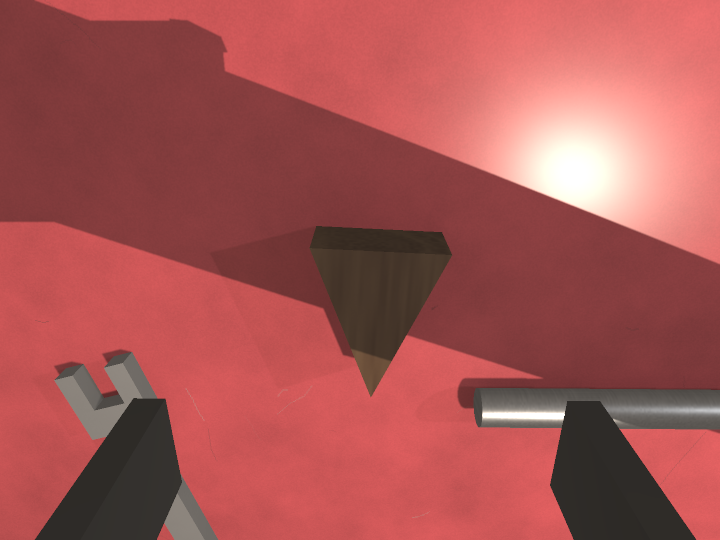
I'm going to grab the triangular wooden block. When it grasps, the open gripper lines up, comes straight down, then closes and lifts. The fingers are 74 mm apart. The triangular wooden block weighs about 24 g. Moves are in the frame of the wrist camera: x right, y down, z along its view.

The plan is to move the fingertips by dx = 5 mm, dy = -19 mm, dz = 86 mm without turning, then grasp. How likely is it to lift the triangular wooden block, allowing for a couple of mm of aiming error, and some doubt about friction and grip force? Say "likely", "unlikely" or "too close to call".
too close to call

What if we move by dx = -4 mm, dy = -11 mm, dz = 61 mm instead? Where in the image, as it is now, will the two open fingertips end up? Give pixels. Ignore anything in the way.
(236, 338) and (466, 339)
